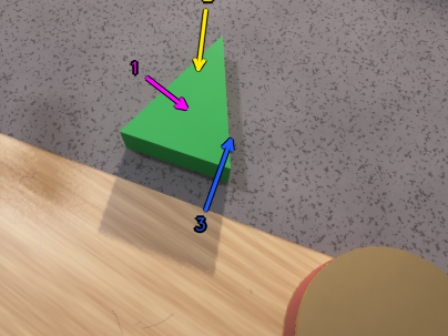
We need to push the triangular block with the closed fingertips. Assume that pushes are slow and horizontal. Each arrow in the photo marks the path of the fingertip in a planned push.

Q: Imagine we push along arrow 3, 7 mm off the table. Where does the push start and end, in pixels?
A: From (205, 210) to (230, 140)

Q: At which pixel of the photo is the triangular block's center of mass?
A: (192, 116)

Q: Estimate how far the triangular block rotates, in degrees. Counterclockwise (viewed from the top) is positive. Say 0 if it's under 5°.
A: 28
